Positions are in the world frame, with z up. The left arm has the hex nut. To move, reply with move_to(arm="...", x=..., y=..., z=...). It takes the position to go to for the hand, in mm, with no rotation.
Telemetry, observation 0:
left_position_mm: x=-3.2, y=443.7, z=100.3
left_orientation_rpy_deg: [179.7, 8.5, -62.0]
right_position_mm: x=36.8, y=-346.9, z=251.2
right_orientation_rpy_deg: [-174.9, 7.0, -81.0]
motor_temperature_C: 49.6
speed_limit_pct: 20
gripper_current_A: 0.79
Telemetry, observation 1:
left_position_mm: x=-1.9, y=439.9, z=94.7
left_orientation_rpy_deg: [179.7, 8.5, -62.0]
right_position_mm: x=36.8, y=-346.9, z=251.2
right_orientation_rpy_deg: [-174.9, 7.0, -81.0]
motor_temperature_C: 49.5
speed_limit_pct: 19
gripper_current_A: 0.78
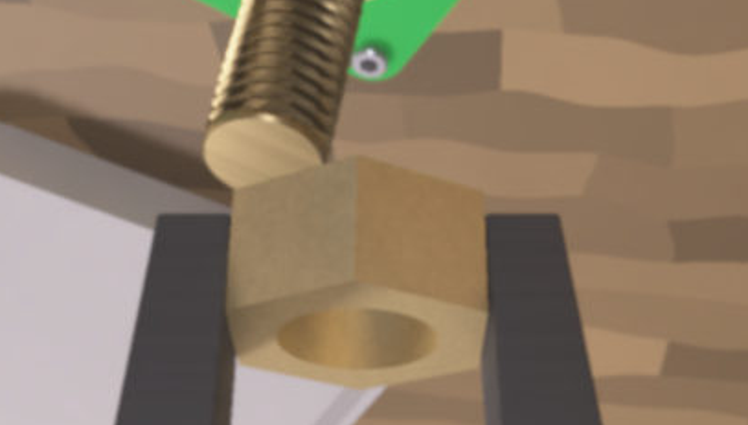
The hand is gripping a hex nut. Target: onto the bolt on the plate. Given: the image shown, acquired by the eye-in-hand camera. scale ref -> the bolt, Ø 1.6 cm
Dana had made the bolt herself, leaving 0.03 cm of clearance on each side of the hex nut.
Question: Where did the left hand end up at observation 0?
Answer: x=-3.2, y=443.7, z=100.3
